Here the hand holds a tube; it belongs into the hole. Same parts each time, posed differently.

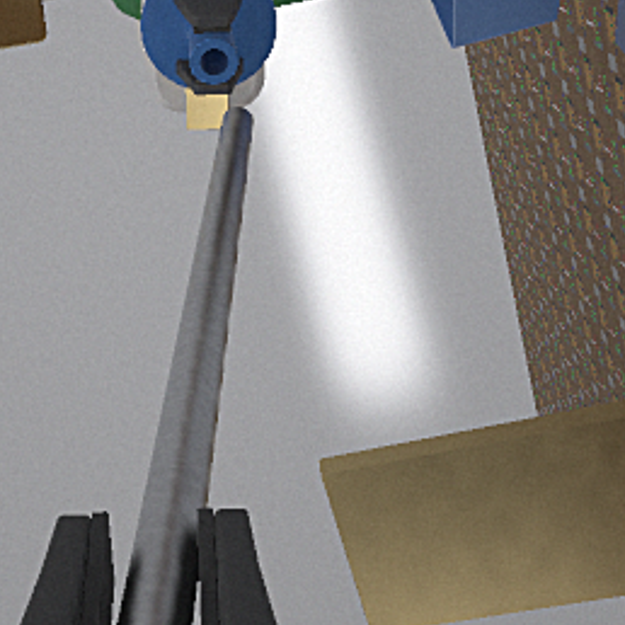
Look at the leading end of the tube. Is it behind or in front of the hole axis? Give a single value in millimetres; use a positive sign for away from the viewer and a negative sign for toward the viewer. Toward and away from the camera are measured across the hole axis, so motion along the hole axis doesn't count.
+1

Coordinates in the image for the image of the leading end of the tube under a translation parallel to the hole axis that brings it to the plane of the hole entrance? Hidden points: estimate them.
(226, 62)

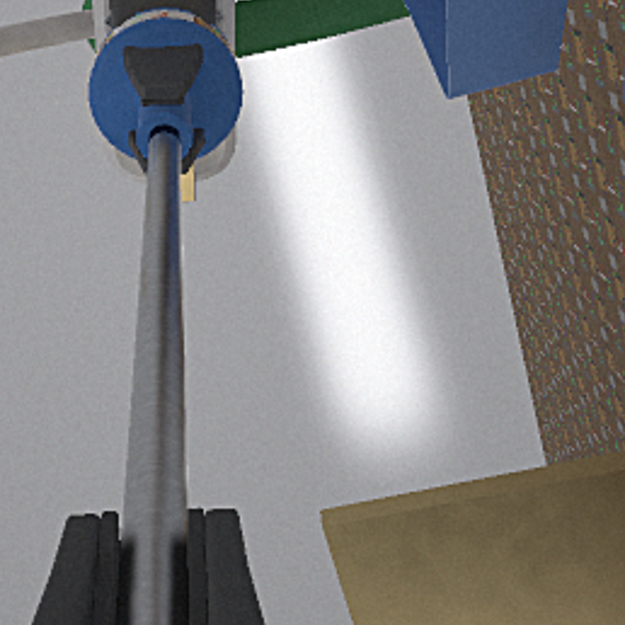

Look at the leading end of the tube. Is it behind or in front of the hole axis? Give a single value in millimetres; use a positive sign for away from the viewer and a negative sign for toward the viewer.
0

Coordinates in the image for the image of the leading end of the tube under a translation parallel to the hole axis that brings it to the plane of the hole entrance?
(164, 139)

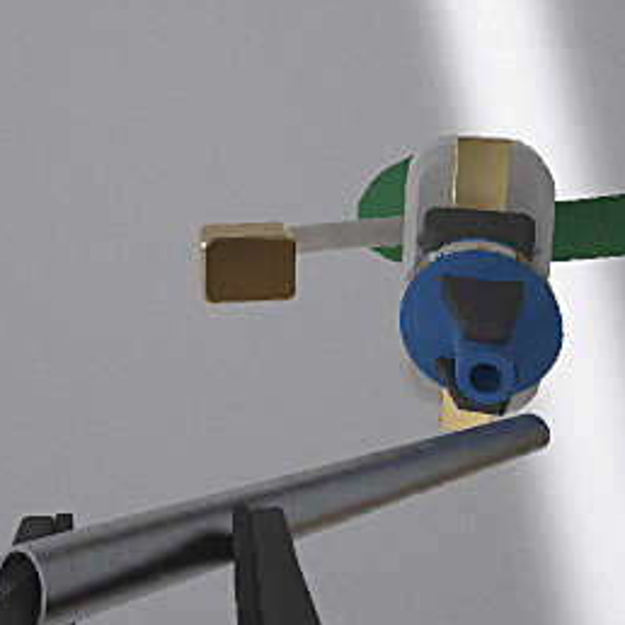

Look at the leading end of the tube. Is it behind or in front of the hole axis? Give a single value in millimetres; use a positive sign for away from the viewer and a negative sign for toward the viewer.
0

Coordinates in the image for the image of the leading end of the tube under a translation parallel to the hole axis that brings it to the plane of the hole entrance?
(520, 376)

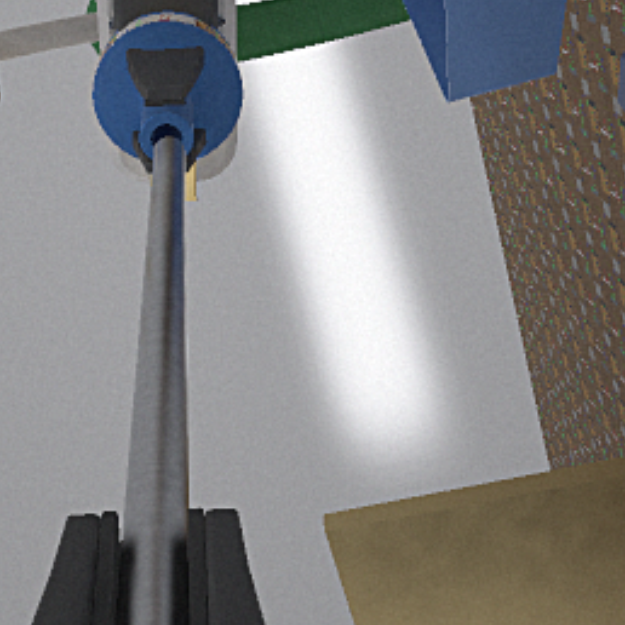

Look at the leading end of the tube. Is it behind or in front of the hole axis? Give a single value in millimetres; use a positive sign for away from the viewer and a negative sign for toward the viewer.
-1

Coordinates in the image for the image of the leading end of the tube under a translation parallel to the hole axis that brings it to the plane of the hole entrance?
(169, 136)

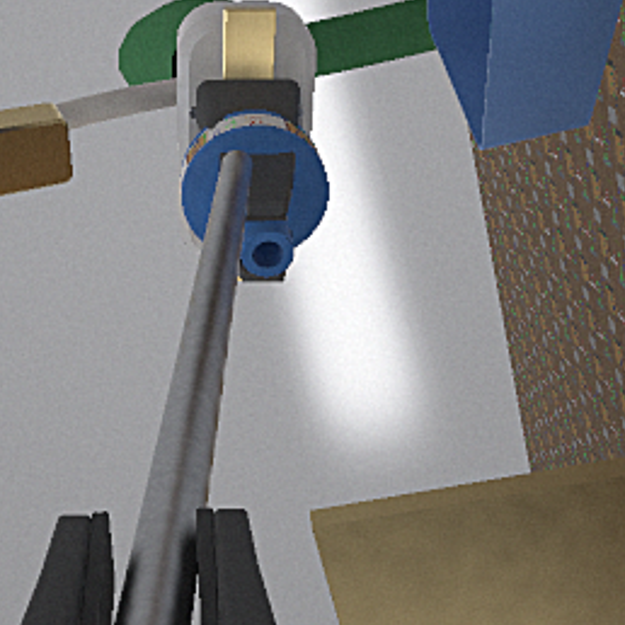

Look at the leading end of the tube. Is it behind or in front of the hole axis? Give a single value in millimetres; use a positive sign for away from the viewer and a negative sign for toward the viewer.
-35

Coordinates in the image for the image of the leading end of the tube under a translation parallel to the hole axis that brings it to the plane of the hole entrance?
(236, 160)
